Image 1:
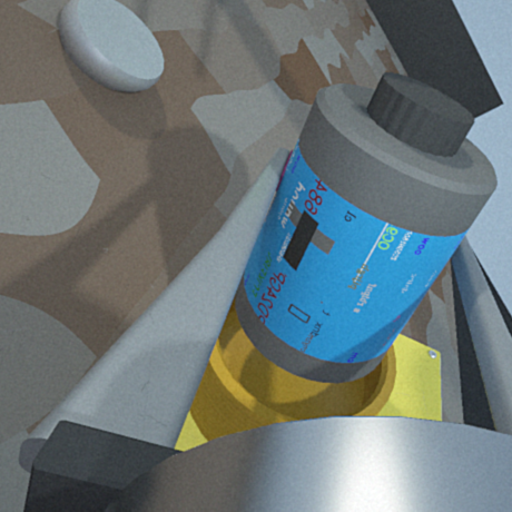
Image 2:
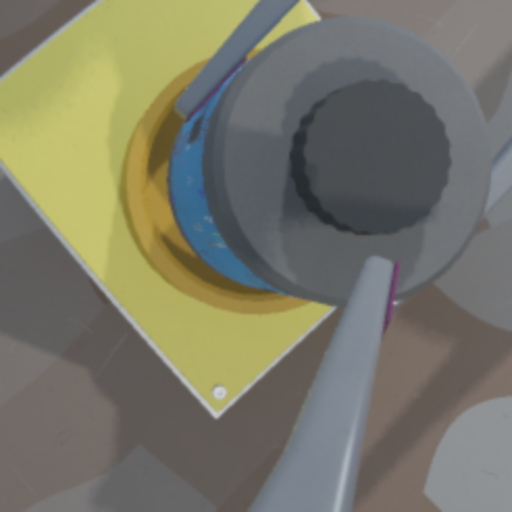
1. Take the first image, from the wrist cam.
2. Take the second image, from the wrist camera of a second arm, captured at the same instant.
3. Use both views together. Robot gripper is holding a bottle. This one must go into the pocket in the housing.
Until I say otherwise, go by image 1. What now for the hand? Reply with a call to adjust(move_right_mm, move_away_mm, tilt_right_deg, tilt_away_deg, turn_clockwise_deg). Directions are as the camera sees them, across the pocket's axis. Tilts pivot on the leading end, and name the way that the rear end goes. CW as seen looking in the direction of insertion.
adjust(1.2, 0.7, 0, 0, 0)
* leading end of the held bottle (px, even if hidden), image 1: (313, 313)
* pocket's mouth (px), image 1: (306, 333)
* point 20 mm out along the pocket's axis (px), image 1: (324, 300)
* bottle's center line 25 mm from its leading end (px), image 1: (337, 269)
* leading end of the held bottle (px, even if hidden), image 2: (272, 180)
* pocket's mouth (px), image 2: (260, 180)
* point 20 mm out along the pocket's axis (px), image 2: (274, 177)
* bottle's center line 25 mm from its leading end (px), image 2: (292, 176)
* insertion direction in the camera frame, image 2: [-0.42, -0.05, 0.91]
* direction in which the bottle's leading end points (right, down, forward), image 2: [-0.42, -0.05, 0.91]
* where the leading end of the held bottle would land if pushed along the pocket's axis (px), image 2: (264, 182)
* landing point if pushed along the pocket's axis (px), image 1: (303, 332)

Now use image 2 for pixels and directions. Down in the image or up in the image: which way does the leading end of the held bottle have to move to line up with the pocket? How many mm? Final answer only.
0.6 mm up

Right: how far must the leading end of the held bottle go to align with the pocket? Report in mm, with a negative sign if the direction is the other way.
-1.2
